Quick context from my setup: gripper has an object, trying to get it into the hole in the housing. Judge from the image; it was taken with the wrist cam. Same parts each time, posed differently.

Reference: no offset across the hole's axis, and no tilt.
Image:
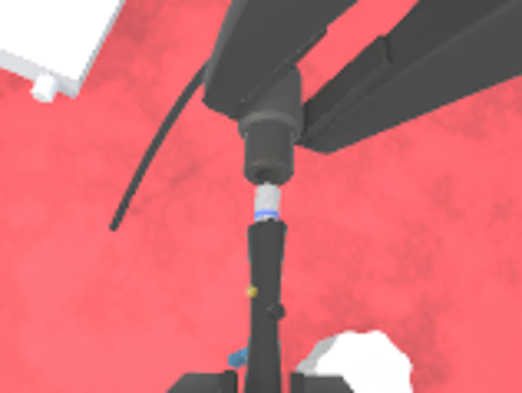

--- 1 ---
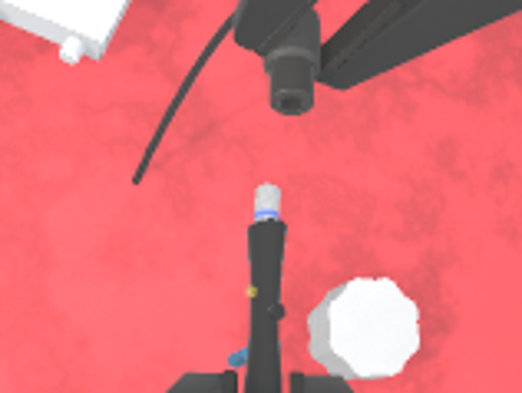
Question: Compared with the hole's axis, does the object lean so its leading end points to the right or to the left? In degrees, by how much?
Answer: 0 degrees

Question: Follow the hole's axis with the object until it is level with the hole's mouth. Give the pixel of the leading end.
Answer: (270, 86)

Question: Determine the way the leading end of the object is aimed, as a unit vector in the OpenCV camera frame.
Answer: [0.01, -0.89, 0.46]

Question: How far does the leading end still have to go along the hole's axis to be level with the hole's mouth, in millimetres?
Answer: 23.7 mm

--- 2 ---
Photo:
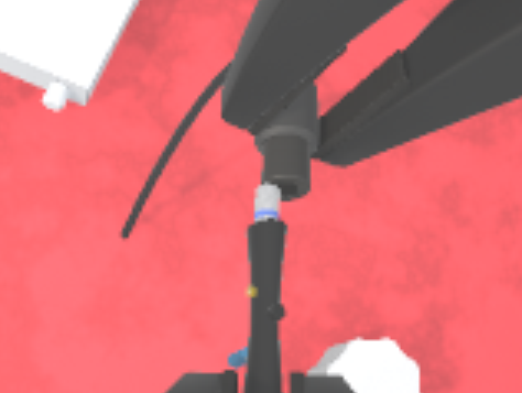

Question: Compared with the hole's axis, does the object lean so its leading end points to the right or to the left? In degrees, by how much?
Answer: 0 degrees

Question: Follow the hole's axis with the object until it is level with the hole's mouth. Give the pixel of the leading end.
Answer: (268, 182)

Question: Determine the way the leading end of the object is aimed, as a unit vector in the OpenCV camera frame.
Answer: [0.01, -0.89, 0.46]

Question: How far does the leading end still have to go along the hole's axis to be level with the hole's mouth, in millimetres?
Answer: 1.7 mm

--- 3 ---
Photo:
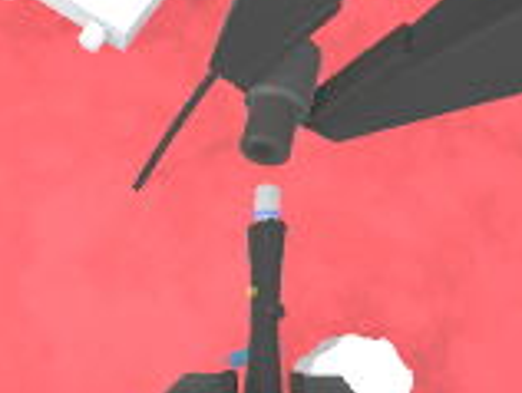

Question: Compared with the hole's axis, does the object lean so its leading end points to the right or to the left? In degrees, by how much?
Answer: left, 11 degrees

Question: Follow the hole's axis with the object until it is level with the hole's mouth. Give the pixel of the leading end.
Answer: (270, 179)

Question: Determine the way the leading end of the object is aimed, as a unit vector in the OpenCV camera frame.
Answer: [0.01, -0.89, 0.46]

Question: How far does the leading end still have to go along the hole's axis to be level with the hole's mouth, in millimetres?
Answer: 2.3 mm
